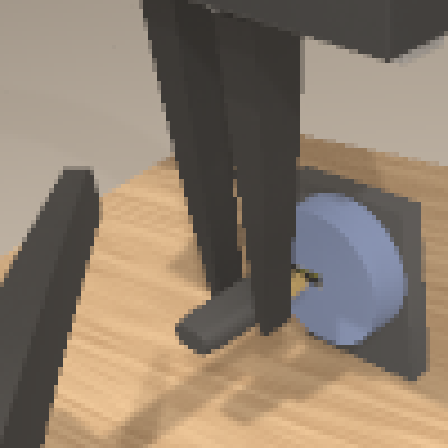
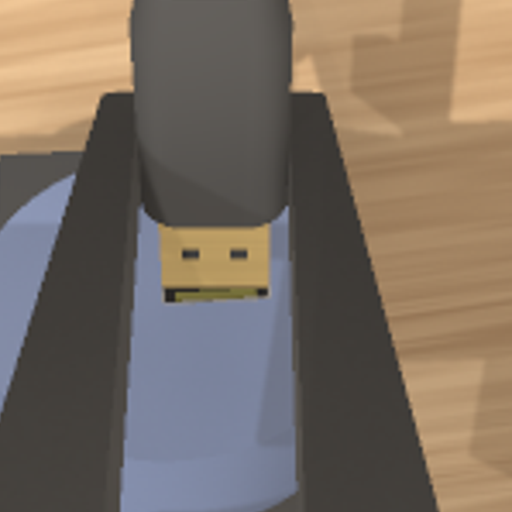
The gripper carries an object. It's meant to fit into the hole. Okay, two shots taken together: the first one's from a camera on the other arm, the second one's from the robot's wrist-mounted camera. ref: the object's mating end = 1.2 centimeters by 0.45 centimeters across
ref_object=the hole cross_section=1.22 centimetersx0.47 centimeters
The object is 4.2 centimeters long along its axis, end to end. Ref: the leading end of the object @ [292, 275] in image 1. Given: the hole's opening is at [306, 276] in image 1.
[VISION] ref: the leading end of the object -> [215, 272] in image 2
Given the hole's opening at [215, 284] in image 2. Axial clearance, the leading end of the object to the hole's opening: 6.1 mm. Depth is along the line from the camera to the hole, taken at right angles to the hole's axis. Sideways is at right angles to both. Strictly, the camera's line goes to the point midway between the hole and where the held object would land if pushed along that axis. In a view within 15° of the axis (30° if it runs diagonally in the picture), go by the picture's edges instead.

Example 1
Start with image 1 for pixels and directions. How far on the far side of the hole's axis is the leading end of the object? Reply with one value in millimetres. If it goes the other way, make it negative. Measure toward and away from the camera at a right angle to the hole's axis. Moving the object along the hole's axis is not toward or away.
-2.3

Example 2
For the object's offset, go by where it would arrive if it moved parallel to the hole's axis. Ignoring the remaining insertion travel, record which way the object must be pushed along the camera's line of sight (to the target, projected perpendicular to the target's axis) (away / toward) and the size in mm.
Away, 2.3 mm

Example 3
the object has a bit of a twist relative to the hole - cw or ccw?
cw

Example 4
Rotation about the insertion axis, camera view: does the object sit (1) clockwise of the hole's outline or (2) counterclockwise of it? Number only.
1
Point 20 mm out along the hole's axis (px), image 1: [261, 304]
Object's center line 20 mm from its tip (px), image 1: [245, 304]
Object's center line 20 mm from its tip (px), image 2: [213, 146]
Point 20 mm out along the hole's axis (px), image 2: [213, 164]
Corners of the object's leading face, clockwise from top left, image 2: [163, 257], [268, 257], [268, 288], [161, 288]
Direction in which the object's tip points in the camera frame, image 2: [0.00, 0.70, 0.71]
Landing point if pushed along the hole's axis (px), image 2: [216, 307]
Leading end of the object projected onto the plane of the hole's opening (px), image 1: [305, 266]
